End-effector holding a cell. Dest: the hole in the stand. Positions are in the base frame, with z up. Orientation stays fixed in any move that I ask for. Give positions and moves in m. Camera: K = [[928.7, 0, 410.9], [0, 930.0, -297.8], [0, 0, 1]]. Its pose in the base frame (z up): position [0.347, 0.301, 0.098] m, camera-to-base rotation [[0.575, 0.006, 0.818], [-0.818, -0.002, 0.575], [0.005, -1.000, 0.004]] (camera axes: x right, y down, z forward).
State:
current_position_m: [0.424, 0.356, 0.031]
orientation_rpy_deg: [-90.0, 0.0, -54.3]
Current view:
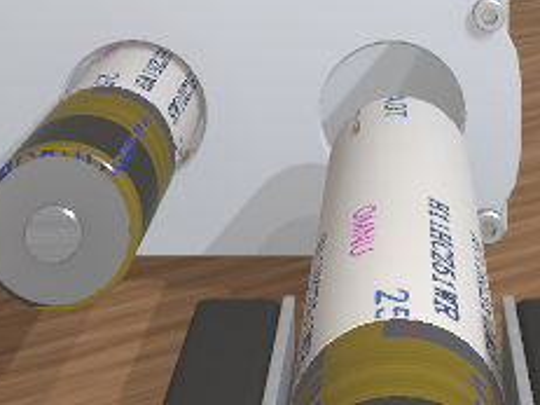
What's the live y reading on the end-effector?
0.356
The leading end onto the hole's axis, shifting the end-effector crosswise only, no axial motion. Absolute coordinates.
[0.423, 0.357, 0.032]
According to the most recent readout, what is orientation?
[-90.0, 0.0, -54.3]
